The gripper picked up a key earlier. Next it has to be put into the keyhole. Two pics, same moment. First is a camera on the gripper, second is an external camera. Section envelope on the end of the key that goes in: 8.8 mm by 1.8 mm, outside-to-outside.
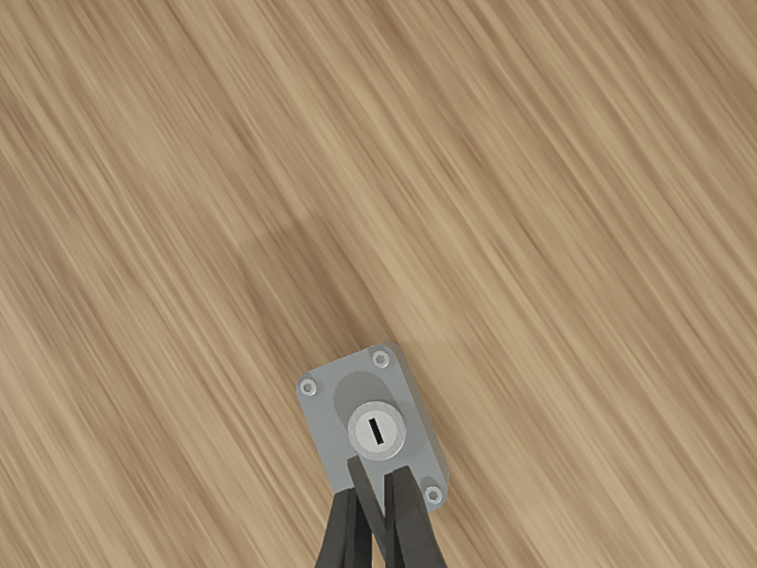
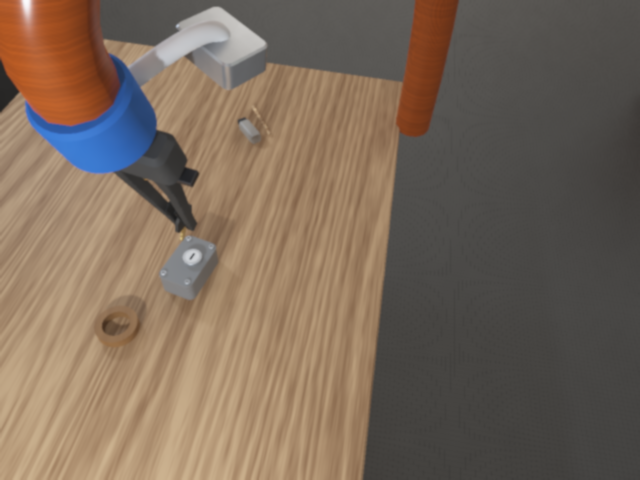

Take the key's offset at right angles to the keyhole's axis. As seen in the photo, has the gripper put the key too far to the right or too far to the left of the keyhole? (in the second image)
It has put it too far to the left.
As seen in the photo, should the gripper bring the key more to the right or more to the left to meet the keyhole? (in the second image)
It should bring it more to the right.
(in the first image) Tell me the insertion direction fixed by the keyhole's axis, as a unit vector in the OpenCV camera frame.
[0.14, 0.03, 0.99]
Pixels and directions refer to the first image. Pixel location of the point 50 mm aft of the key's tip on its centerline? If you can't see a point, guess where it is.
[377, 526]
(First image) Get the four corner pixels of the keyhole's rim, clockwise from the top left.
[368, 419], [374, 417], [384, 442], [377, 445]
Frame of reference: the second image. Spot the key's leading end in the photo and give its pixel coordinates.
[182, 239]
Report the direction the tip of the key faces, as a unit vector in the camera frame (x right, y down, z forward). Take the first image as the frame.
[-0.06, 0.12, 0.99]
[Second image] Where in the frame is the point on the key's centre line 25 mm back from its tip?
[183, 225]
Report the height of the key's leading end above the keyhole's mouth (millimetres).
38.4 mm
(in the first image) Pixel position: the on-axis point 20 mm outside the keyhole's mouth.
[367, 443]
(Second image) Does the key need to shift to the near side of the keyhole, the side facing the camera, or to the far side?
far
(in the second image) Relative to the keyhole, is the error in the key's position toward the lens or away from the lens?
Toward the lens
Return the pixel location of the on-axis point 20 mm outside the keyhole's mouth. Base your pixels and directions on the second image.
[189, 245]
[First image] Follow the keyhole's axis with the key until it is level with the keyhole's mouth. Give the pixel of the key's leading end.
[384, 453]
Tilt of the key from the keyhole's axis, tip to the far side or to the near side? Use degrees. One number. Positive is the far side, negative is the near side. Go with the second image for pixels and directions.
8
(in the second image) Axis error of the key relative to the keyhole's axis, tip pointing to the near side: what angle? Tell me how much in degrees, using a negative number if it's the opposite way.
-8
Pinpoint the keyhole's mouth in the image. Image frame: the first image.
[376, 431]
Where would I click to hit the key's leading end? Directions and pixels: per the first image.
[368, 483]
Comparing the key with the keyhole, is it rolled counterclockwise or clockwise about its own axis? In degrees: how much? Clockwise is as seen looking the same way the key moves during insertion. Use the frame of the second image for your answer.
Counterclockwise, 2°
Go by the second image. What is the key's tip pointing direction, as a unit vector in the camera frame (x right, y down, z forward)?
[-0.25, 0.55, 0.80]
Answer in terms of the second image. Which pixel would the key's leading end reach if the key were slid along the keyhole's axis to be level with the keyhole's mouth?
[188, 262]
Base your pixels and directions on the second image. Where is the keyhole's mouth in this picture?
[192, 256]
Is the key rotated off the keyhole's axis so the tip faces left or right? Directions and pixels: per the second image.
Left
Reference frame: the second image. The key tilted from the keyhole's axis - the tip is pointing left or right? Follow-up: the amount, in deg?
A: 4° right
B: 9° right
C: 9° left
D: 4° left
C
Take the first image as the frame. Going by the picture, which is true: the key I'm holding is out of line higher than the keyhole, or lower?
lower
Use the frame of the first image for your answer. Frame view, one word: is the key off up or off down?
down
